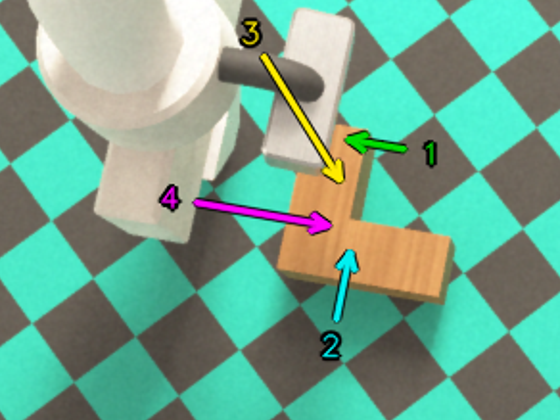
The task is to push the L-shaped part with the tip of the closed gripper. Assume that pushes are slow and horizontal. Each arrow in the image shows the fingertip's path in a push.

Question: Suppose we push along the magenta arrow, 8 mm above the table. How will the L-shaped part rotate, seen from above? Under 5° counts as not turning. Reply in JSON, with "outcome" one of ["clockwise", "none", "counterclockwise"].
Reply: {"outcome": "none"}

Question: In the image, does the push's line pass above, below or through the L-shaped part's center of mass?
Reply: Through it

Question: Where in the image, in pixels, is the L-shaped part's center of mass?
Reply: (355, 227)

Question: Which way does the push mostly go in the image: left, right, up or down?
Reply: right

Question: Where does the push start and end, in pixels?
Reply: From (196, 202) to (327, 225)
